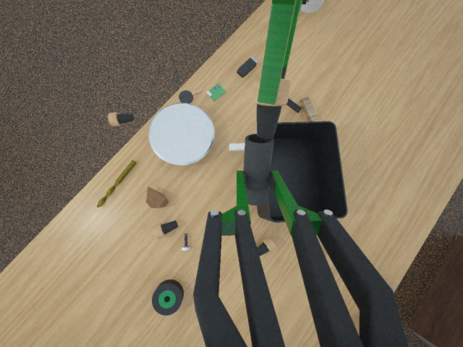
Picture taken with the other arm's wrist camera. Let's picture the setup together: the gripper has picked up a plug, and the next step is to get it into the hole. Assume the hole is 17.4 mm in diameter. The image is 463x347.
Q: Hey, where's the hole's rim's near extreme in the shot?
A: (259, 143)
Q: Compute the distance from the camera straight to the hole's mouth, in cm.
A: 15.4 cm
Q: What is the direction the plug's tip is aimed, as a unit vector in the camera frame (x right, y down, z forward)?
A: [-0.02, 0.84, 0.54]
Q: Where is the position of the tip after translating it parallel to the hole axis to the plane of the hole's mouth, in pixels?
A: (265, 137)
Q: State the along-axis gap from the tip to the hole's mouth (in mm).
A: 1.8 mm
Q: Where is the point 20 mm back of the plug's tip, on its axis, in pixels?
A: (268, 108)
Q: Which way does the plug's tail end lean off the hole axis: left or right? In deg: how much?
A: Right, 1°
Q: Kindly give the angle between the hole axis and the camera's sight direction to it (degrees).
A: 68°
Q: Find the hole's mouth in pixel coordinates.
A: (259, 138)
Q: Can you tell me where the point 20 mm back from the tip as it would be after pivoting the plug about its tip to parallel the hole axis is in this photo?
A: (268, 108)
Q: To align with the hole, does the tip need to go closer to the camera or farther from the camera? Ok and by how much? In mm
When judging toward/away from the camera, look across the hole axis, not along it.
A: Closer, 2.6 mm
